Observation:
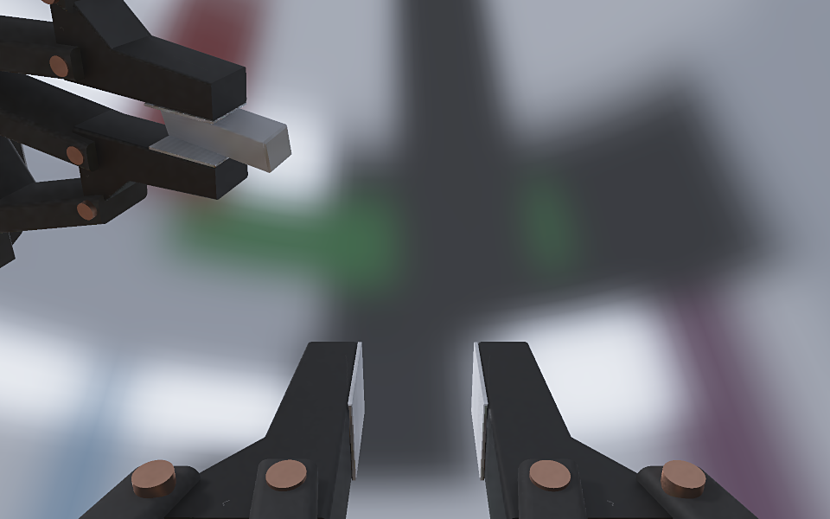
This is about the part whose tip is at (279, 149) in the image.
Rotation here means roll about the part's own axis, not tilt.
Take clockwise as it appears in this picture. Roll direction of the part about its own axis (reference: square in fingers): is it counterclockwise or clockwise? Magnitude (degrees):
13° counterclockwise
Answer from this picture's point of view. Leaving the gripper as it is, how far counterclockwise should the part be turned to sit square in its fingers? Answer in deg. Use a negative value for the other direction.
-13
